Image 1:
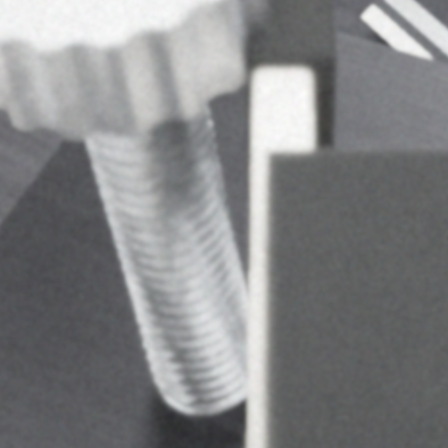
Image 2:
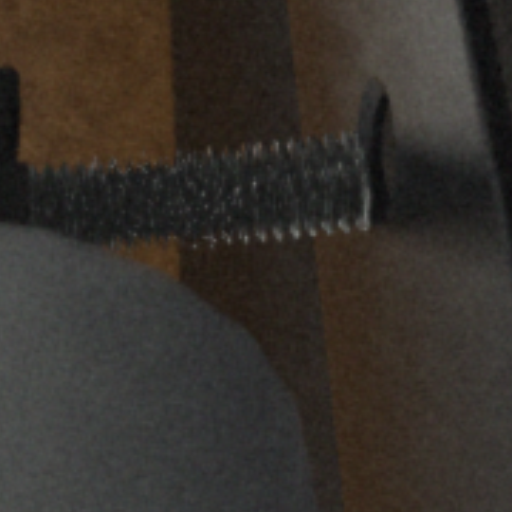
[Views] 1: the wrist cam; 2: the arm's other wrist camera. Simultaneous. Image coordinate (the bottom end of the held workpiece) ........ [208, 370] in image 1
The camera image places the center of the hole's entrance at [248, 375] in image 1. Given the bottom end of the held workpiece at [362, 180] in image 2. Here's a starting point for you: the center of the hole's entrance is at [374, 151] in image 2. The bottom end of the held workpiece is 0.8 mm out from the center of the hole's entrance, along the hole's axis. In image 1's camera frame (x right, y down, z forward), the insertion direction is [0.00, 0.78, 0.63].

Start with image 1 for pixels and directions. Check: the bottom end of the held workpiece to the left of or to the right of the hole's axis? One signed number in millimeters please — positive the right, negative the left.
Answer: -4

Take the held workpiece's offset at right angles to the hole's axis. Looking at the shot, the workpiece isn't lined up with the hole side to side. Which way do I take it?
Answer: Right

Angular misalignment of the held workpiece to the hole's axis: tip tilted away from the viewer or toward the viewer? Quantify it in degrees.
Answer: 0°
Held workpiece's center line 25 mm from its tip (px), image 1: [172, 226]
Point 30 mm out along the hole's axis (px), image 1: [244, 196]
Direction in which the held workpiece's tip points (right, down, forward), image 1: [0.11, 0.77, 0.63]
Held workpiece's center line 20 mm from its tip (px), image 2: [187, 198]
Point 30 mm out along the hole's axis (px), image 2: [107, 154]
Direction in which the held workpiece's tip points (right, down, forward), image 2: [0.99, -0.11, -0.08]
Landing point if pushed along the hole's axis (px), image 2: [368, 180]
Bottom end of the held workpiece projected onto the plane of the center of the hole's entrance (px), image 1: [208, 374]

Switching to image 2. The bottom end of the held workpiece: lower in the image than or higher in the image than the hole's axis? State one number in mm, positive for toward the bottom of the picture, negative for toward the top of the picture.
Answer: 3

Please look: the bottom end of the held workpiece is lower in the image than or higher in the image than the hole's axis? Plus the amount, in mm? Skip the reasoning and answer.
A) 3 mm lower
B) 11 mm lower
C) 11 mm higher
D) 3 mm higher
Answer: A
